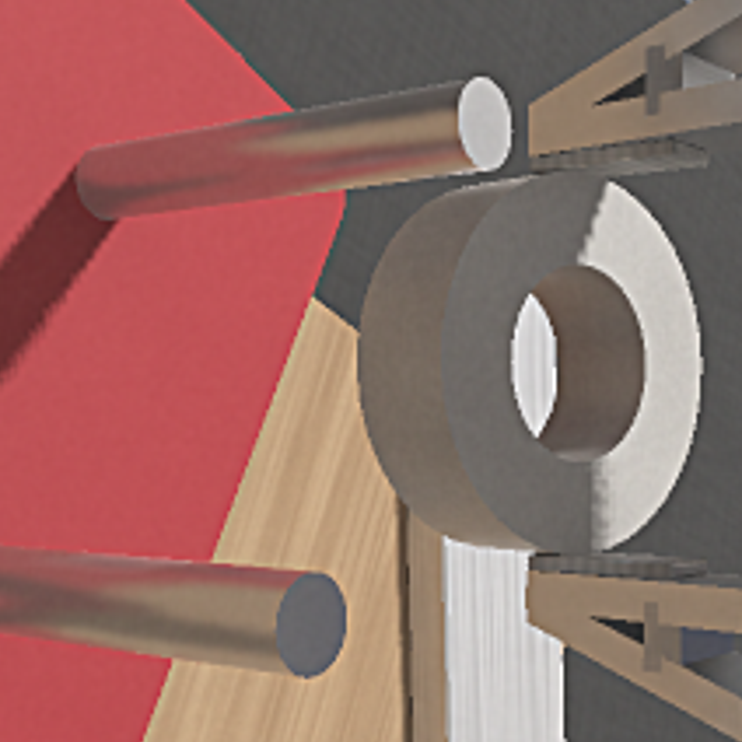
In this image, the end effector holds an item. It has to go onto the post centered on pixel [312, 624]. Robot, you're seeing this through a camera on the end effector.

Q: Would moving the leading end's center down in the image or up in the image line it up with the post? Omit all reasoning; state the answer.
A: Down

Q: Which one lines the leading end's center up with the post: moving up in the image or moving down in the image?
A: Down

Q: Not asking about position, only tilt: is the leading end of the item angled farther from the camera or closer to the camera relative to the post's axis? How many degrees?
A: 10° farther

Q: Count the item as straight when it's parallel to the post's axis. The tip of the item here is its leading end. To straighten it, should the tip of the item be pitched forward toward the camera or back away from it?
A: The tip should be pitched forward toward the camera.

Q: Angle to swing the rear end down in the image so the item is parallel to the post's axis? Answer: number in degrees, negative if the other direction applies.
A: -1

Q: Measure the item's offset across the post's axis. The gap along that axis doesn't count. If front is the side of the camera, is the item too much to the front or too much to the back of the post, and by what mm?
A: Too much to the back, 9 mm.

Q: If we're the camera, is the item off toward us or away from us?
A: away from us
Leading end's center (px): (494, 366)
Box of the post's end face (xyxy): [275, 571, 347, 678]
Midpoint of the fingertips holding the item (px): (546, 364)
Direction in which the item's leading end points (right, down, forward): [-0.66, 0.00, 0.76]
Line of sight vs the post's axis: 48°
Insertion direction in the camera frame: [-0.78, 0.00, 0.63]
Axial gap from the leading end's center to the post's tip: 13 mm
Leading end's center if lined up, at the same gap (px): (424, 637)
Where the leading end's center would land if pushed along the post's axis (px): (384, 370)
